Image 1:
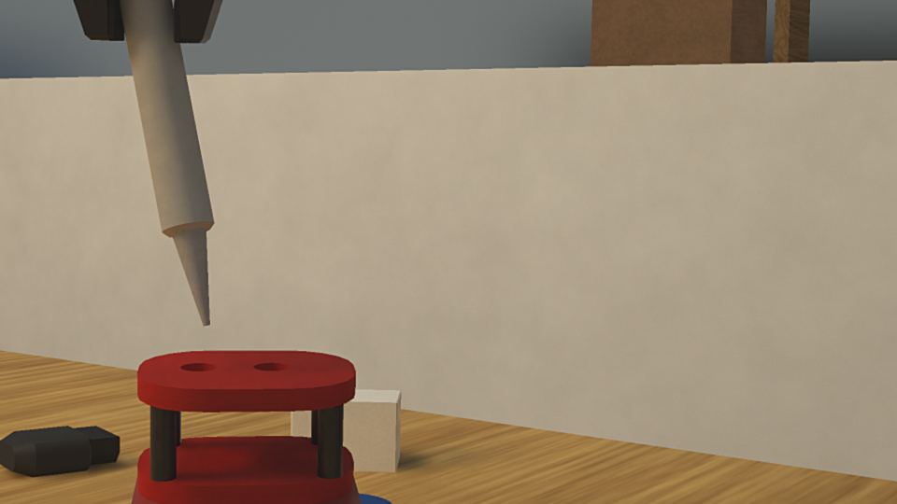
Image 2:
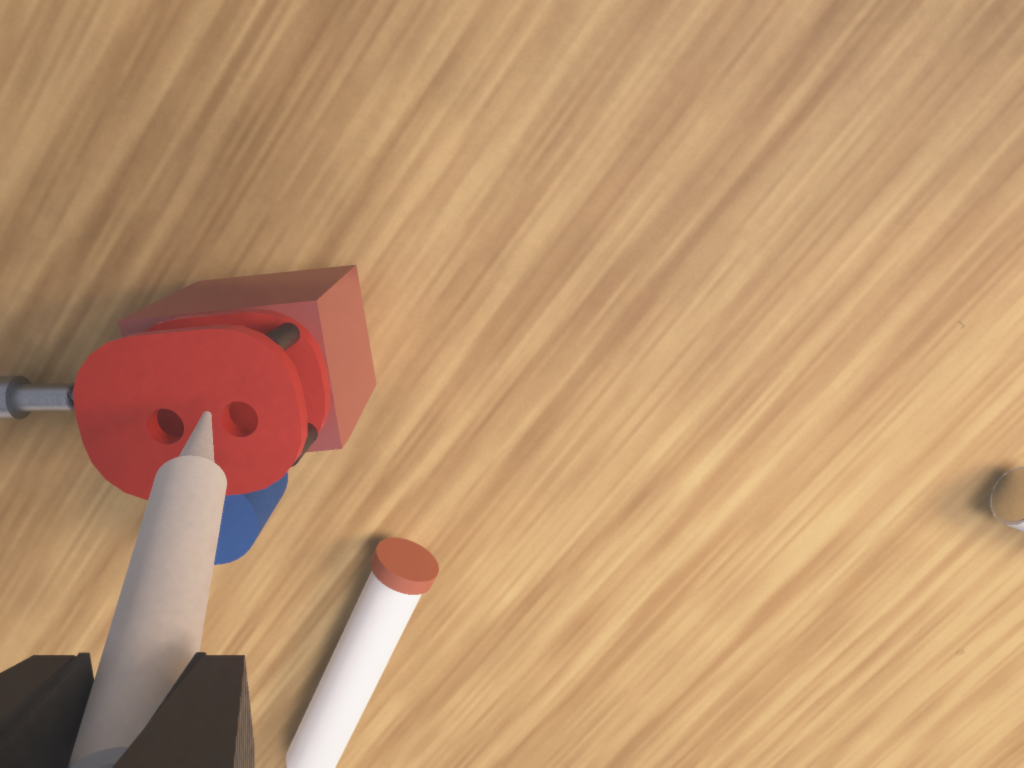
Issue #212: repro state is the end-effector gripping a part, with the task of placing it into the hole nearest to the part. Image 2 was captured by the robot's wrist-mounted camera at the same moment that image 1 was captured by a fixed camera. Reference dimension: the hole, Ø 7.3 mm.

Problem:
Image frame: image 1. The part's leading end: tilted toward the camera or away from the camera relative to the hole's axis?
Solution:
Toward
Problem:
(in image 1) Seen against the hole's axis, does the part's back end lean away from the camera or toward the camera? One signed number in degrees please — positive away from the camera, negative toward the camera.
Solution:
+18
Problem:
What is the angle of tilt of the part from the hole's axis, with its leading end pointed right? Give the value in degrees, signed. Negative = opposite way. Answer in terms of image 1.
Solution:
+11
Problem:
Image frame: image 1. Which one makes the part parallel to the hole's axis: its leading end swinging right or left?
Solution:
Left
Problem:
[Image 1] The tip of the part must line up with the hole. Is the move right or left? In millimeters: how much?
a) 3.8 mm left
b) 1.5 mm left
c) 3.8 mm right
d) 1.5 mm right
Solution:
b
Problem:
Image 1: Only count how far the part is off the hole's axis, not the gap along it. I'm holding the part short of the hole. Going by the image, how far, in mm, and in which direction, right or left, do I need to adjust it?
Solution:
1.5 mm, left
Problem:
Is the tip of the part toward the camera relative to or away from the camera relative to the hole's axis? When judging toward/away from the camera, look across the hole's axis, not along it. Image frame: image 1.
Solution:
Toward
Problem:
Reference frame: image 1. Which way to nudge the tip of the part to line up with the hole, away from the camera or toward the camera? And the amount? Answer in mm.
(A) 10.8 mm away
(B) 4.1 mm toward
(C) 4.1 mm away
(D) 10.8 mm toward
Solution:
C
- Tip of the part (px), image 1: (206,325)
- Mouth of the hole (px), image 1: (198,367)
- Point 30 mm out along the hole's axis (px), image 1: (199,219)
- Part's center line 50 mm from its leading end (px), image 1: (161,83)
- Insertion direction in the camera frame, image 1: [-0.03, 0.99, 0.15]
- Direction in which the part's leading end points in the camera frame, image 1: [0.21, 0.97, -0.12]
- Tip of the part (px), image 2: (207,414)
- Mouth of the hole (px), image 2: (239,419)
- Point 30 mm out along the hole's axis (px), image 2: (169,478)
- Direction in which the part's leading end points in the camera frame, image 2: [-0.22, -0.51, 0.83]
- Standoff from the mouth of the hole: 9.4 mm
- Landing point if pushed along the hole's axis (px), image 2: (226,399)
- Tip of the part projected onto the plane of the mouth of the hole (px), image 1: (206,371)
